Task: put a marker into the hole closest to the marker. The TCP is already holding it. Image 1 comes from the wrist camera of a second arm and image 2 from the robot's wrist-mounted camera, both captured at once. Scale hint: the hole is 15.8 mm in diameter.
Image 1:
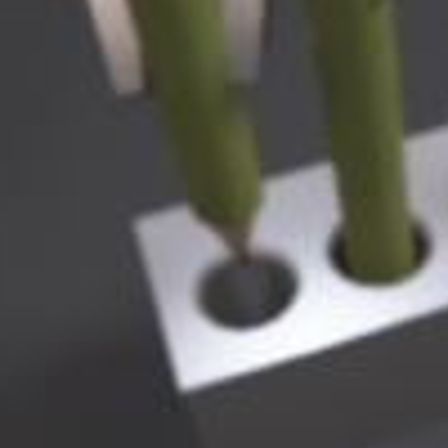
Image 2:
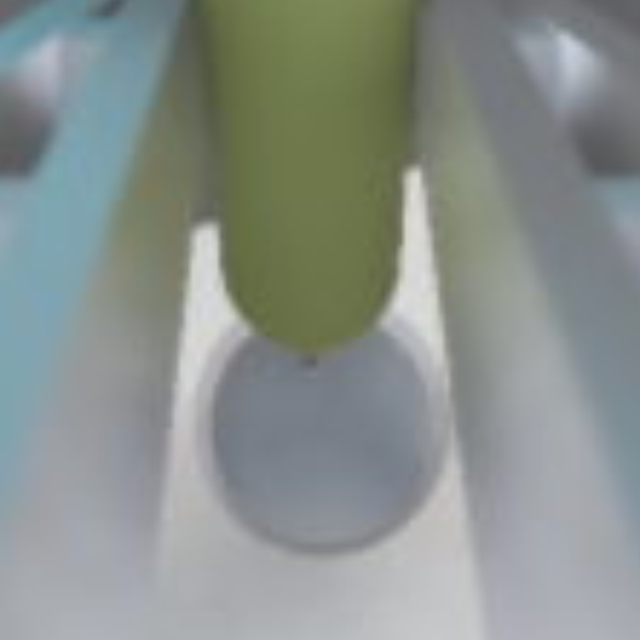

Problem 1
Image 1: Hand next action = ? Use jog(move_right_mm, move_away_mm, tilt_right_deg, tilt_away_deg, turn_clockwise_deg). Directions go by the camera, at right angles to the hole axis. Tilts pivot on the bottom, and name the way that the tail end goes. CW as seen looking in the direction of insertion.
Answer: jog(-0.5, 0.9, 0, 0, 0)
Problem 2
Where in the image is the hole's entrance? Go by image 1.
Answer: [247, 287]
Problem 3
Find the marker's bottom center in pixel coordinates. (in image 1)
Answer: [243, 261]
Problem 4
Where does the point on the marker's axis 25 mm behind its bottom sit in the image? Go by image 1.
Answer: [213, 152]
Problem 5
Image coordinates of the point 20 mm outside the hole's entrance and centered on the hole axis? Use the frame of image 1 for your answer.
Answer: [225, 207]
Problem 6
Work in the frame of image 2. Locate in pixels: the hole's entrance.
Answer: [321, 414]
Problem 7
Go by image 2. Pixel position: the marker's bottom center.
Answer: [310, 357]
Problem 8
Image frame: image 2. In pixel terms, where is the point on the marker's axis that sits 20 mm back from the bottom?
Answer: [310, 218]
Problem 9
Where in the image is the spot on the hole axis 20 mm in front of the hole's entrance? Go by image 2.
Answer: [321, 290]
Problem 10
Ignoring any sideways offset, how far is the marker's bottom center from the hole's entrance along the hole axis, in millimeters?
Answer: 8 mm
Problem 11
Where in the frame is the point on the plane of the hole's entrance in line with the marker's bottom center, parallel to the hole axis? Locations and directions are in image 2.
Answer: [311, 402]
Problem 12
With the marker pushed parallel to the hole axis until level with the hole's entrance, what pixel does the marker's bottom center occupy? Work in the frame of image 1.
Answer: [251, 291]
